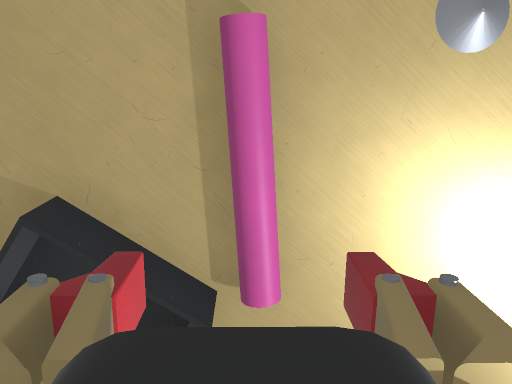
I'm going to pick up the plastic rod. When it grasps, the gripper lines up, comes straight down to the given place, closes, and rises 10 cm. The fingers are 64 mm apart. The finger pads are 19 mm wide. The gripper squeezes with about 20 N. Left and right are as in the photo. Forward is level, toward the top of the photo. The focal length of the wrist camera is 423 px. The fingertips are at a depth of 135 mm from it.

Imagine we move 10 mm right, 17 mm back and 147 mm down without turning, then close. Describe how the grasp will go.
It slips out as the fingers close.
